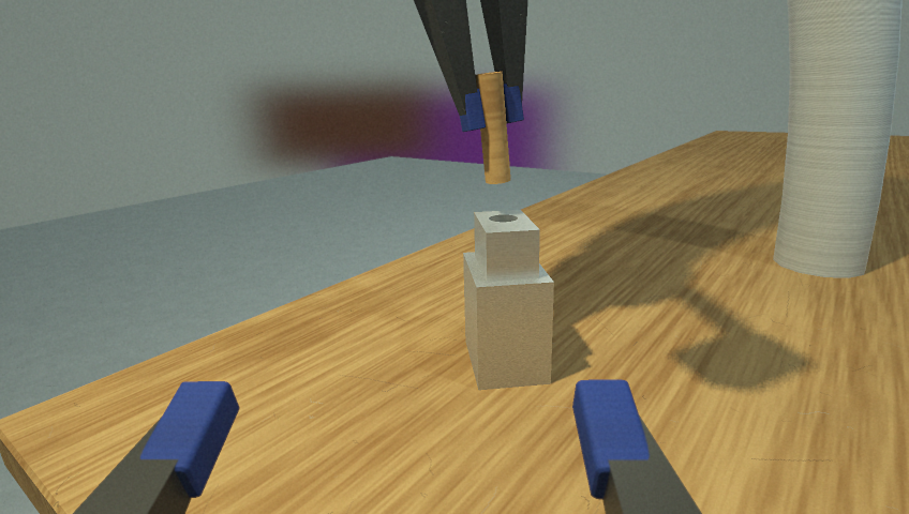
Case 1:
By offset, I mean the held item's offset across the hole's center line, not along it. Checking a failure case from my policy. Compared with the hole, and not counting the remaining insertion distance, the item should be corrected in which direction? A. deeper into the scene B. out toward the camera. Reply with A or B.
B
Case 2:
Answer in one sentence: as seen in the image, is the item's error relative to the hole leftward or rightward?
Its error is leftward.
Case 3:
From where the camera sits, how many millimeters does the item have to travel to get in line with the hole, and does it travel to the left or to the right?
2.8 mm, to the right
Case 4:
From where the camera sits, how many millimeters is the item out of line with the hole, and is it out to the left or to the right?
2.8 mm, to the left
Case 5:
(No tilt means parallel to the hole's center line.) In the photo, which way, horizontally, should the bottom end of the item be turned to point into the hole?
Left
